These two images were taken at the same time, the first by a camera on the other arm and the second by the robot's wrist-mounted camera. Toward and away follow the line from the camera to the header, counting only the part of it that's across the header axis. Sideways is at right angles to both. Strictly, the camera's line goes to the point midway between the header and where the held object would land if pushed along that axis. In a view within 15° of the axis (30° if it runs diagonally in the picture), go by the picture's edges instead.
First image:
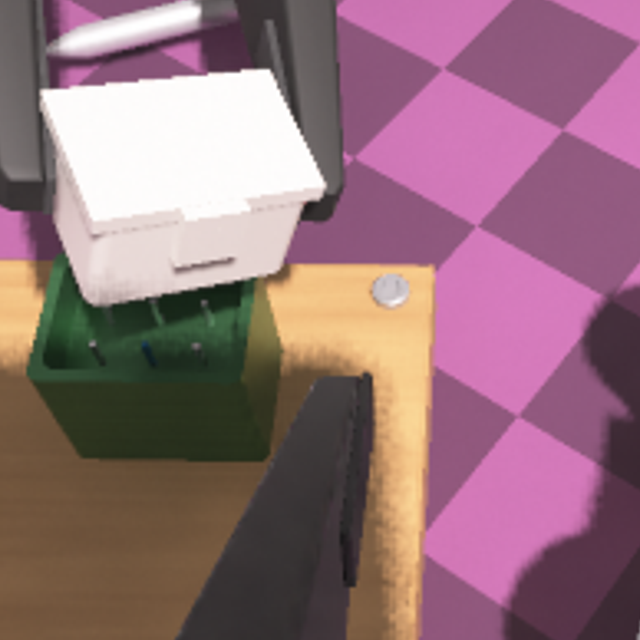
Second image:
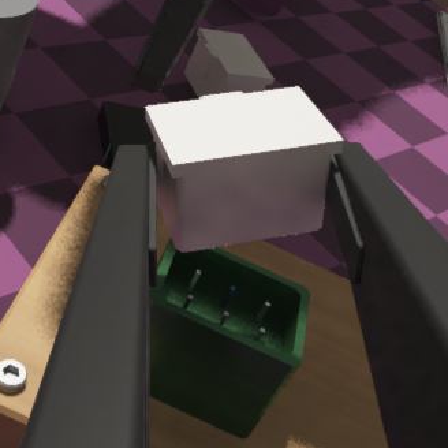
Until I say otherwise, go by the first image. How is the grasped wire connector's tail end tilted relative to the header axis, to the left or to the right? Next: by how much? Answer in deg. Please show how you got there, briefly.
Bottom at (166, 234)
10 mm back along its center line: (180, 172)
If it were straight, that would be at (142, 169)
The difference has a component of 34.0 px to the right
At about 10.47 px/mm, that's 34.0 / 10.47 = 3.2 mm
Its tail end leans asin(3.2 / 10) = 19° that way, so its bottom points to the left
Answer: Right, 19°
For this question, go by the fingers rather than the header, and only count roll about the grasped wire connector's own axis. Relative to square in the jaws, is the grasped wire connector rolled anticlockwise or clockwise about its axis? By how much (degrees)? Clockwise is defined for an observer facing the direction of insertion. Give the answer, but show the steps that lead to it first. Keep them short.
Across its bottom, its midline runs from (64, 250) to (260, 218)
Square in the fingers, that would run from (60, 230) to (266, 237)
So it's rolled about 13° anticlockwise
Answer: Anticlockwise, 13°
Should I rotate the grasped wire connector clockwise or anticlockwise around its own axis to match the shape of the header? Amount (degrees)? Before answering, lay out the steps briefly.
Across its bottom, its midline runs from (64, 250) to (260, 218)
Matched to the header, that would run from (62, 209) to (266, 257)
So it's rolled about 28° anticlockwise
Answer: Clockwise, 28°
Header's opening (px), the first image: (145, 315)
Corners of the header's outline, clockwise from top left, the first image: (65, 261), (246, 264), (230, 372), (39, 369)
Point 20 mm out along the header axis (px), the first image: (95, 202)
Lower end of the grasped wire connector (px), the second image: (235, 211)
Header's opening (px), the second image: (233, 294)
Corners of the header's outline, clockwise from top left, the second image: (180, 236), (302, 291), (292, 358), (158, 296)
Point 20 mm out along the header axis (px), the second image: (289, 199)
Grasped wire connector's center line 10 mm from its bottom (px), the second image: (239, 152)
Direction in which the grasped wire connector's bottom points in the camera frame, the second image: [0.01, 0.83, 0.55]
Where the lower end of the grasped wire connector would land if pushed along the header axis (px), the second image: (198, 279)
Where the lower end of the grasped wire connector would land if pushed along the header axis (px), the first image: (196, 313)
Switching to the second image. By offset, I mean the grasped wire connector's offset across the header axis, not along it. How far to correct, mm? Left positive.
-5.7 mm
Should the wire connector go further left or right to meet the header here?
right
